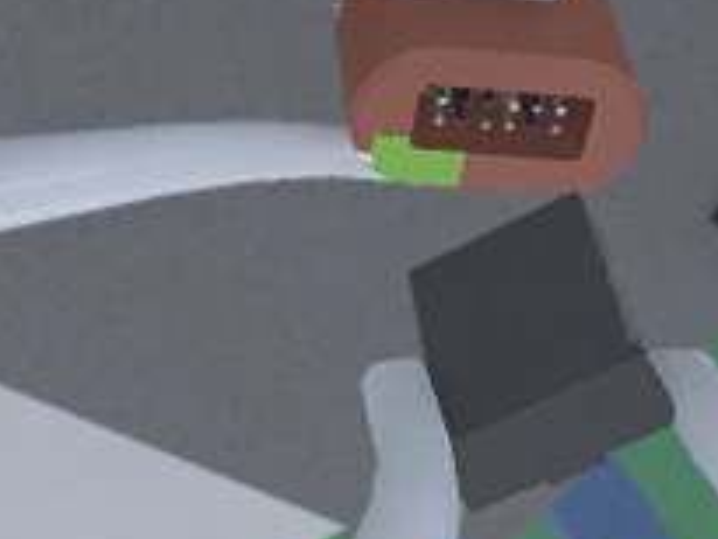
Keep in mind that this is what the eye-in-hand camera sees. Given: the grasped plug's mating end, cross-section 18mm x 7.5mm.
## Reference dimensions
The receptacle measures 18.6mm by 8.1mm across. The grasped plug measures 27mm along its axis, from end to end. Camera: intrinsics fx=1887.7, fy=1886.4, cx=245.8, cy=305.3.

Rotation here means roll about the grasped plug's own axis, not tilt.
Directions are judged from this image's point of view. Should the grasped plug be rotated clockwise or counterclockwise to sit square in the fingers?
Clockwise
